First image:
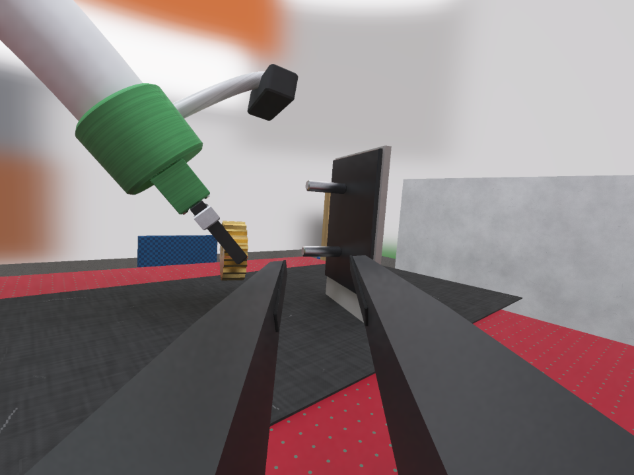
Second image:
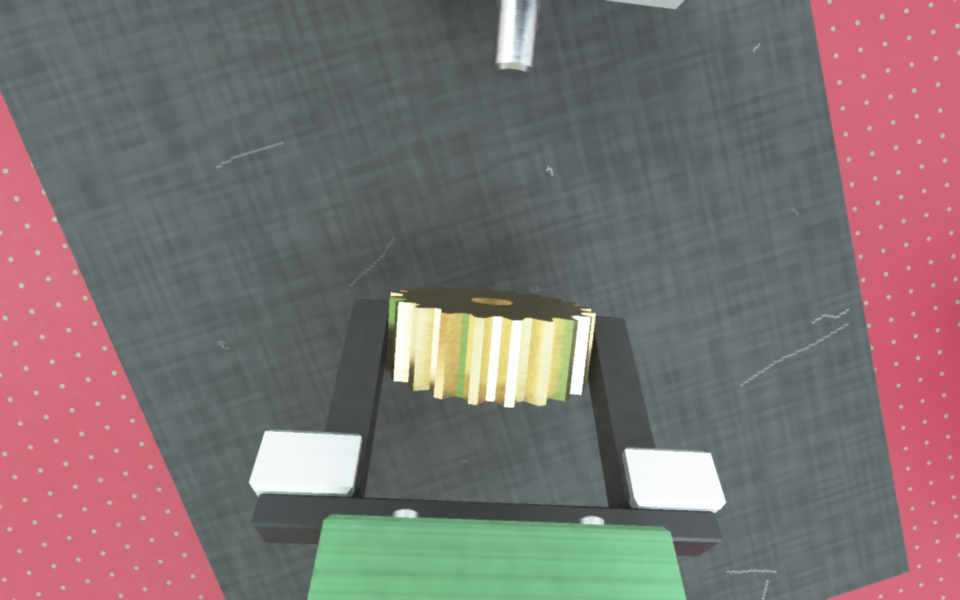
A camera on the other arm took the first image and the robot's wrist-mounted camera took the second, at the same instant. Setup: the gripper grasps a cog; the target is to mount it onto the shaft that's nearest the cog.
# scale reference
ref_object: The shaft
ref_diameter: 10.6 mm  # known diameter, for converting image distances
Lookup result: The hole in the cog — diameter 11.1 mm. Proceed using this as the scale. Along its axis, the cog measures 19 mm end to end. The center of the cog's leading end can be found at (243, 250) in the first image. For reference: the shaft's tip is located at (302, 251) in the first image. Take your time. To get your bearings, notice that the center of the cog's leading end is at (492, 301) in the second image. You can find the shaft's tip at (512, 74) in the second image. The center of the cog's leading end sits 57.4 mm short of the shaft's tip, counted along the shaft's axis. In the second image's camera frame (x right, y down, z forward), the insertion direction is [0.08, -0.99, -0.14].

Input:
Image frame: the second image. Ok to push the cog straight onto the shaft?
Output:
Yes. It's lined up and straight, so push it straight on.
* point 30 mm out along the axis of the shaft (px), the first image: (272, 251)
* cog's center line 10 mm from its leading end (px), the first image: (232, 250)
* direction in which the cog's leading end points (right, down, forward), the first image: [0.93, 0.03, 0.36]
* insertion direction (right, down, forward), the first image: [0.93, 0.03, 0.36]
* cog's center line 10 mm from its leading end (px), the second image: (488, 338)
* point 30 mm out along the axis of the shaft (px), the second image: (501, 196)
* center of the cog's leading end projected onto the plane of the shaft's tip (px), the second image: (512, 74)
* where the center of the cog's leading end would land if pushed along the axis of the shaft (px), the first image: (302, 251)

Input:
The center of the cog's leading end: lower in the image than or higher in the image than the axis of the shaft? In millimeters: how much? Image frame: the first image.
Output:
0.0 mm

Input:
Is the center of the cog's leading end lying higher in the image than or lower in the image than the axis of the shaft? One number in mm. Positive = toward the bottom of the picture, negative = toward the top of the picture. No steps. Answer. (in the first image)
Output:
0.0
